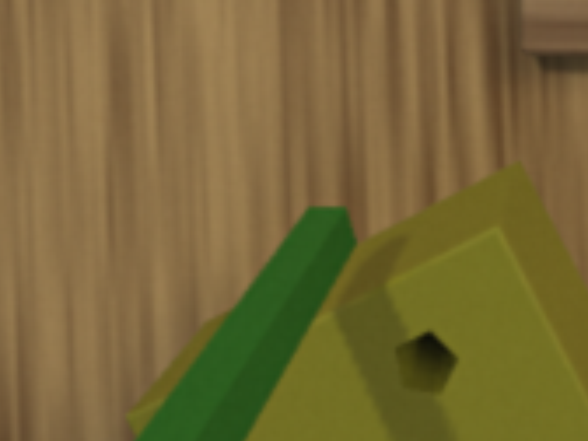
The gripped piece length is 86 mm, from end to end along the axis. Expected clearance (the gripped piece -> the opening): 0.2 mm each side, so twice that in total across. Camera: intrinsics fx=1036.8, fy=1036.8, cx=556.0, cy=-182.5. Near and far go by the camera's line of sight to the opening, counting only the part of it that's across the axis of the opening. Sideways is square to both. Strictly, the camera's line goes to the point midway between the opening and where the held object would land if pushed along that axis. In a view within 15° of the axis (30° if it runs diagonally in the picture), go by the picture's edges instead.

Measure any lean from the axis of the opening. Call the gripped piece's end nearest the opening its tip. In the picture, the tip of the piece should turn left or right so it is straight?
right
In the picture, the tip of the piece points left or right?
left
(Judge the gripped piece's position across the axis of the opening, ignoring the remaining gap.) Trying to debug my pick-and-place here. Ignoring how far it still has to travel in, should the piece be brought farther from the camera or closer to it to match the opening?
Farther
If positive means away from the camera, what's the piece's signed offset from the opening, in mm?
-8.9 mm
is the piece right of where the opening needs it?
no
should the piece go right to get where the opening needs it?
yes
